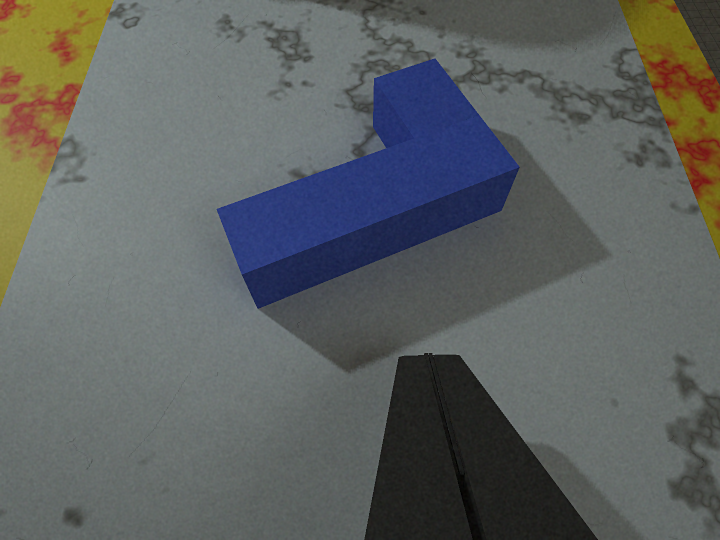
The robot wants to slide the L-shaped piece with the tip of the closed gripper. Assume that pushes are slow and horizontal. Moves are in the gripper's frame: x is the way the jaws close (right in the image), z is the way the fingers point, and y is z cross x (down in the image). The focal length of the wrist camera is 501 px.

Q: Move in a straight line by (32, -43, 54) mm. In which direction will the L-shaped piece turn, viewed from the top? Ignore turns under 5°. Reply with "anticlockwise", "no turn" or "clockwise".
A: anticlockwise
